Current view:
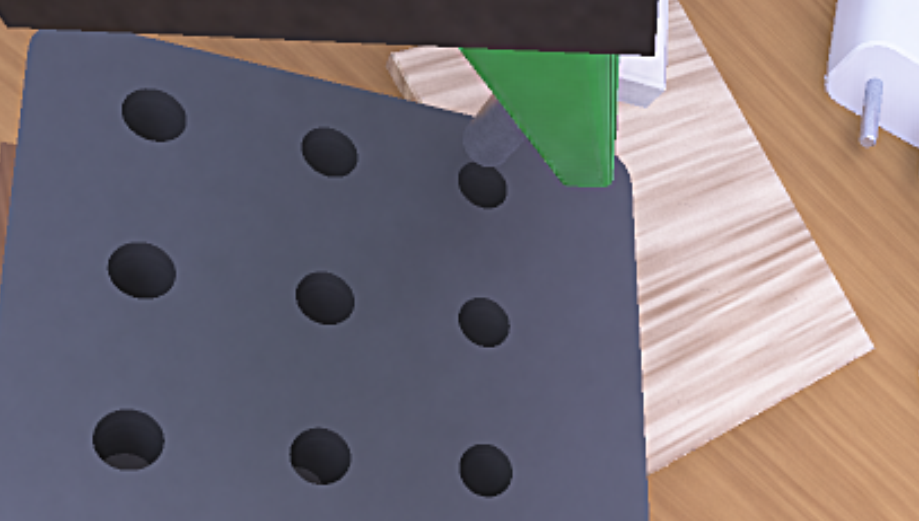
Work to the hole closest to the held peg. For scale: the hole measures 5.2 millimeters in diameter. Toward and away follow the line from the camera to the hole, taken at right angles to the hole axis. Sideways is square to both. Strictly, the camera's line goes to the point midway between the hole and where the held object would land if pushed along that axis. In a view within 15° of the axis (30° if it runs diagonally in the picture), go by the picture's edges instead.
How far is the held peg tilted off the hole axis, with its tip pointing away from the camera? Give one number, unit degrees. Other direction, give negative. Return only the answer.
+9
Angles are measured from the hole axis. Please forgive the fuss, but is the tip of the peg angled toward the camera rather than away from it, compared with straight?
No
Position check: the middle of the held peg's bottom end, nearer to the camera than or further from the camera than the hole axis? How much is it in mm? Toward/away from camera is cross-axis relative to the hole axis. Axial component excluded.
further, 2.7 mm
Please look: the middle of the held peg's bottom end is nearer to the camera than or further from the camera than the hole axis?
further
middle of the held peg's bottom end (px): (485, 144)
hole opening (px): (482, 184)
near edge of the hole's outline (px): (471, 203)
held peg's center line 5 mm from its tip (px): (501, 125)
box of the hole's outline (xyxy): [458, 161, 507, 208]
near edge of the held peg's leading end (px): (473, 163)
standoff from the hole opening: 2.0 mm
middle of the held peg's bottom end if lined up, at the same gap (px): (489, 174)
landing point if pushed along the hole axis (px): (478, 155)
